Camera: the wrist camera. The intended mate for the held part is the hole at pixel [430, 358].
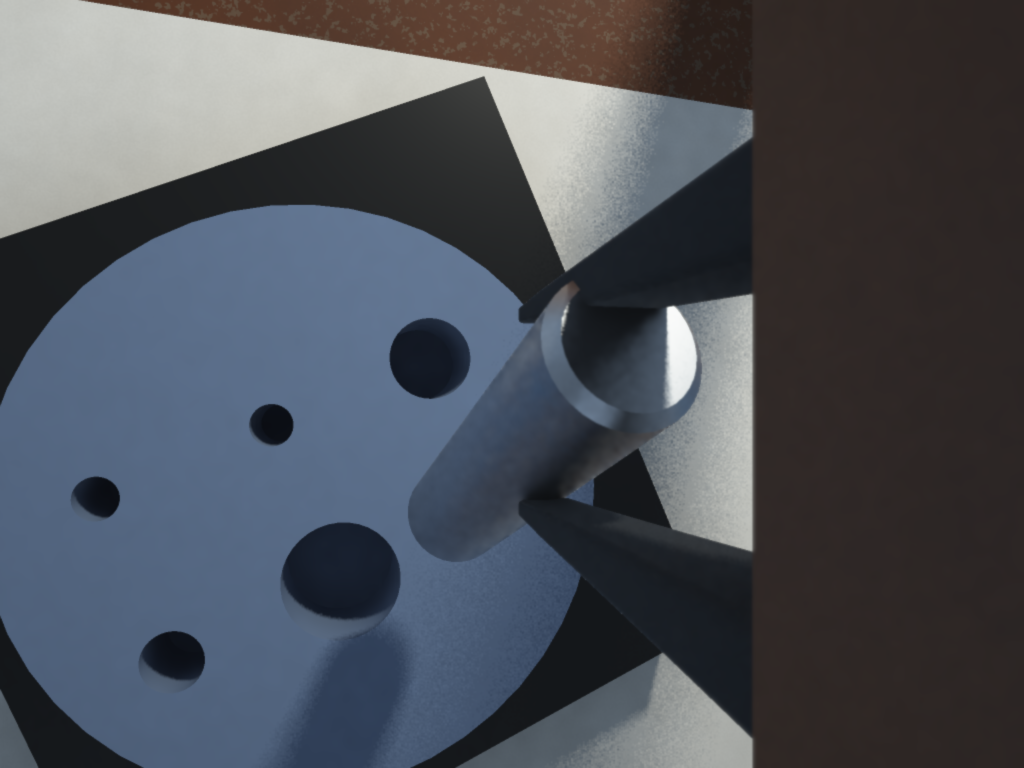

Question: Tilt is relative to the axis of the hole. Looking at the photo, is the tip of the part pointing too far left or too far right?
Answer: It's pointing too far left.
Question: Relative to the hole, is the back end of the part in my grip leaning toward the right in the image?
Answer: Yes
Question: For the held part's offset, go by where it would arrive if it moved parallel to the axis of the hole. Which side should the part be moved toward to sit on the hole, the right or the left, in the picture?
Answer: left
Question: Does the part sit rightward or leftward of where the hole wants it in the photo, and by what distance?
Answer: Rightward, 1.5 mm
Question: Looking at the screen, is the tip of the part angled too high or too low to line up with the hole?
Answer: Too low
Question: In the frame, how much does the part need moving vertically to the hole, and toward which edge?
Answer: 40.8 mm, toward the top edge
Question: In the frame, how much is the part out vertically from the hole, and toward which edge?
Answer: 40.8 mm, toward the bottom edge
